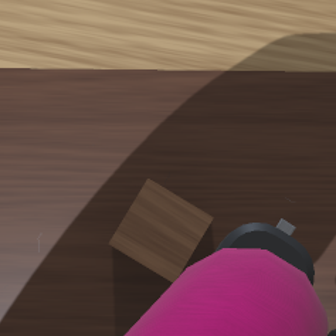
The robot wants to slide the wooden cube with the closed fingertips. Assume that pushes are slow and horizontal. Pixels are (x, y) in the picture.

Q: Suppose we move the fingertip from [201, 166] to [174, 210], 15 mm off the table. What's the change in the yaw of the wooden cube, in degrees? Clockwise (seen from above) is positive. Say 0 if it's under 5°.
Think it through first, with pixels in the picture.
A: In the picture, it goes mostly down.
The center of mass is at [161, 232].
The push's line passes through the center of mass.
Pushing down, through the center of mass, slides it with almost no turn.
Answer: 0
